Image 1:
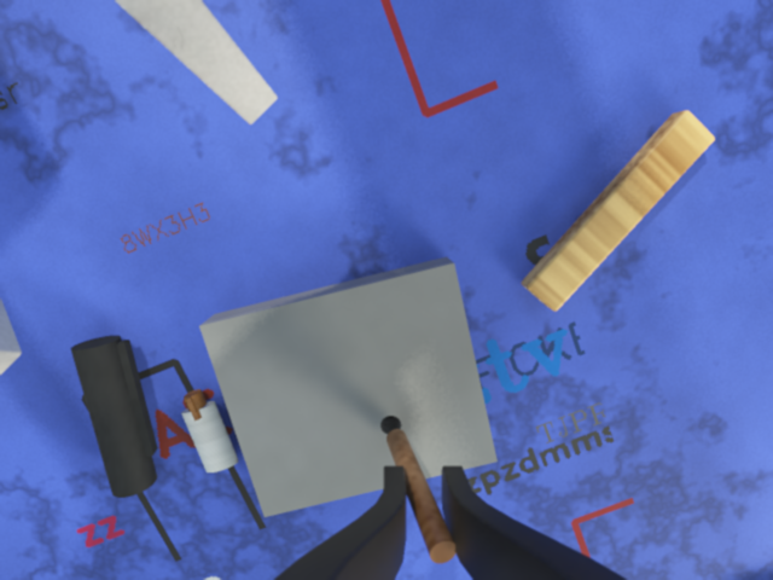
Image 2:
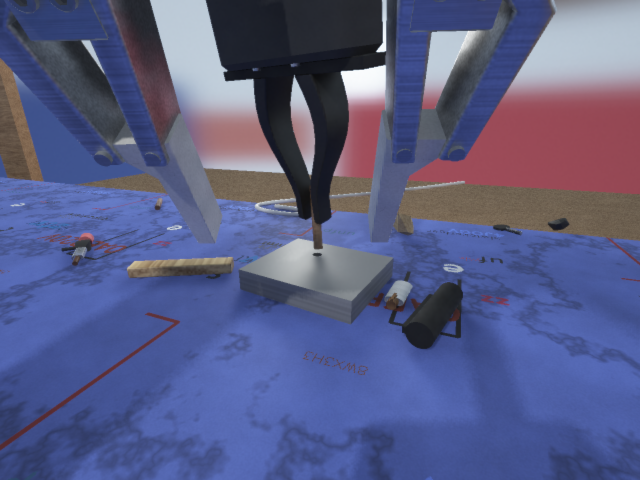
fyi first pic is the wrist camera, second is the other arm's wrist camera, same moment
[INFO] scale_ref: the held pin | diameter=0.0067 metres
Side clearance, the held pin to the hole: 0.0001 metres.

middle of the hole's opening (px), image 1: (390, 425)
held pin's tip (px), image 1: (396, 438)
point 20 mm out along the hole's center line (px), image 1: (393, 458)
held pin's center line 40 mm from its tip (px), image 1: (435, 533)
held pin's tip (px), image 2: (318, 248)
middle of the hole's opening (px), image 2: (317, 254)
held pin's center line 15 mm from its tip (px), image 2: (316, 228)
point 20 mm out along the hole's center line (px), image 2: (317, 228)
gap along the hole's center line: 3.4 mm
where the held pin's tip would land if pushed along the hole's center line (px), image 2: (318, 252)
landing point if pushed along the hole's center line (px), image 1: (395, 432)
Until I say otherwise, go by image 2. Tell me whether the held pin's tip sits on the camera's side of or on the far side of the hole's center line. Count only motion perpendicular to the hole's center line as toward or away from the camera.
far side
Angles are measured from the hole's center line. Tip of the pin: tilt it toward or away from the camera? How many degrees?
Away, 12.2°
